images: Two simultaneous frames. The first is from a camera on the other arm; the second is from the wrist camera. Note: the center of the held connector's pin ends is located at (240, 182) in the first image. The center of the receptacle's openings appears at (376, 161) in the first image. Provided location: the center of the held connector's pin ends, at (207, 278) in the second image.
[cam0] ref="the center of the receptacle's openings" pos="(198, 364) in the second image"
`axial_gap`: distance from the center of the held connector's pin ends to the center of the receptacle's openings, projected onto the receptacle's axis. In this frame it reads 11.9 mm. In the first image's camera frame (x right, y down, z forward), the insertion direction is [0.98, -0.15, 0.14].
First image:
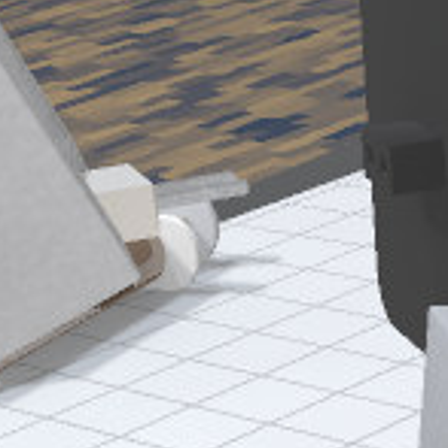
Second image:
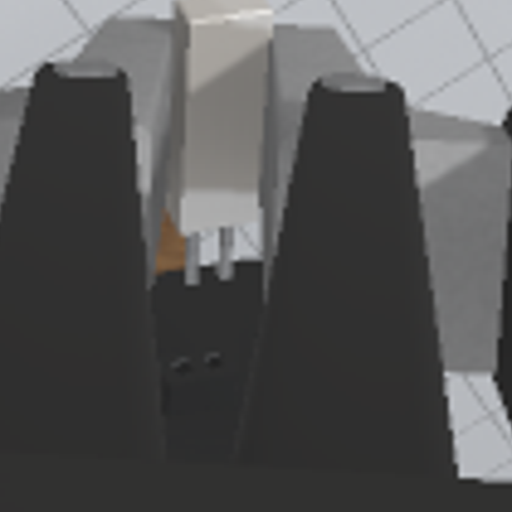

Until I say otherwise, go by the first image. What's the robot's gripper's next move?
It's lined up and straight, so push it straight in.
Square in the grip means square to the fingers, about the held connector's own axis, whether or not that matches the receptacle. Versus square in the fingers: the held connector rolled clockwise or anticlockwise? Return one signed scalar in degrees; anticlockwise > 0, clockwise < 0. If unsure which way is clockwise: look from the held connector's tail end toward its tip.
+21
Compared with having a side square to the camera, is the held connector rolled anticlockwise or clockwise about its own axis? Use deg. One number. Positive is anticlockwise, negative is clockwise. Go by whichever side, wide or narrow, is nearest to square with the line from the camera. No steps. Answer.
-15
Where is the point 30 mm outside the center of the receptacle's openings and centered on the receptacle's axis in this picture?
(29, 213)
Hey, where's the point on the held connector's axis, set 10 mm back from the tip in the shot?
(125, 202)
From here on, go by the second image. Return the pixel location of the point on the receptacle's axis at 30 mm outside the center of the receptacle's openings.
(223, 137)
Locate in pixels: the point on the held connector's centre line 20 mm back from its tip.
(217, 119)
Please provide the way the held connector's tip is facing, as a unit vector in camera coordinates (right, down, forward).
[-0.04, 0.82, 0.57]
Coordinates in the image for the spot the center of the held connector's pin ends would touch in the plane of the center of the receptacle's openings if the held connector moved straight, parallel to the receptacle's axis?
(198, 364)
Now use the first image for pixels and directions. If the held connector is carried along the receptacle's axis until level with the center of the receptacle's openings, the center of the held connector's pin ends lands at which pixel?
(376, 161)
